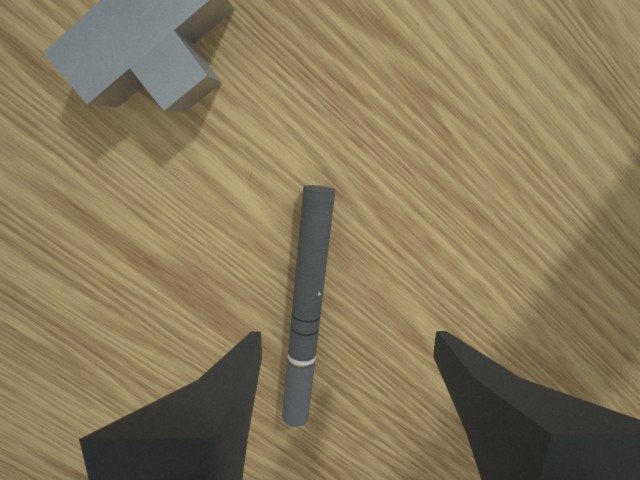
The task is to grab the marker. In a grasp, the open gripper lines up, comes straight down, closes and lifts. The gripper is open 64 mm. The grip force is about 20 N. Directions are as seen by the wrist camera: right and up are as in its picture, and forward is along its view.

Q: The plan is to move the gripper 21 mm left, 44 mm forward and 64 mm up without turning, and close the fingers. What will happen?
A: It's held firmly, and lifts cleanly.

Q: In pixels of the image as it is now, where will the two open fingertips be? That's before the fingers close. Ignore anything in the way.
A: (234, 186) and (364, 187)

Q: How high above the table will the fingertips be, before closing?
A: 8 mm

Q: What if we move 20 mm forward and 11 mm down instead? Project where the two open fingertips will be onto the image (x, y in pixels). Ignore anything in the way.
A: (269, 356) and (419, 355)

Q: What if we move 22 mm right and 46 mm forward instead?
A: (320, 317) and (448, 316)

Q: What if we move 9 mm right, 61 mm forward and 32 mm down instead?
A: (296, 371) and (415, 370)

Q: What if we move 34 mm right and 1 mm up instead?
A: (354, 342) and (526, 341)

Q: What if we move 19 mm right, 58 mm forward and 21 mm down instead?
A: (314, 352) and (434, 351)

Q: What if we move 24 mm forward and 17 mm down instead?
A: (270, 366) and (417, 366)

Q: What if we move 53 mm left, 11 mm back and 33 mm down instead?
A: (98, 452) and (288, 450)
